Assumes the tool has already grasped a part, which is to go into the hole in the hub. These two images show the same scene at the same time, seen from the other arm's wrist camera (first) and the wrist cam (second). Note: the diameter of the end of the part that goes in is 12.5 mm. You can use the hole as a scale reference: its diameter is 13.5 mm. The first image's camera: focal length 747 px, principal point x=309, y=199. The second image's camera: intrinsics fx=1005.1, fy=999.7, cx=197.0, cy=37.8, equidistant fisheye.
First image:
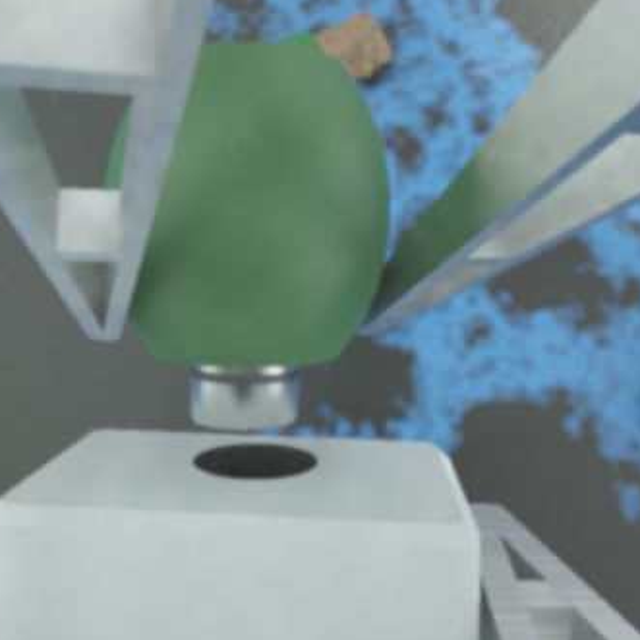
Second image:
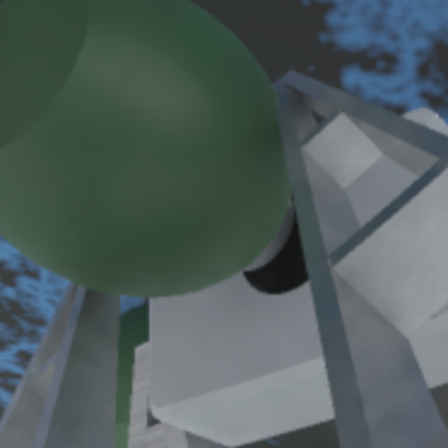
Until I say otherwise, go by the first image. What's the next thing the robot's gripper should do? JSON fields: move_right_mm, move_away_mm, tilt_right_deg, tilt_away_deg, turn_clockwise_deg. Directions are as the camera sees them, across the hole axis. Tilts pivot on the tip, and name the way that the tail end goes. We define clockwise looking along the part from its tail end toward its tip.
{"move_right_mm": 1.4, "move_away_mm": -0.9, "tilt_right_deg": 0, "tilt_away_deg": 0, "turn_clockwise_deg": 0}
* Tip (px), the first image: x=244, y=417
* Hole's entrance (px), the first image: x=255, y=460
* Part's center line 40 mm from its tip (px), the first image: x=253, y=77
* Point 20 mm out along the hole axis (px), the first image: x=260, y=285
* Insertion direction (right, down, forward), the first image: [-0.02, 1.00, -0.05]
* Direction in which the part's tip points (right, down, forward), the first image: [-0.02, 1.00, -0.05]
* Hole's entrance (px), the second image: x=286, y=241
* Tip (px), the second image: x=254, y=227
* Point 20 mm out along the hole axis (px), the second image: x=187, y=175
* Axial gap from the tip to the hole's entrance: 4.6 mm
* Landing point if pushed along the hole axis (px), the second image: x=275, y=241
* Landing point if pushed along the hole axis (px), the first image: x=243, y=457
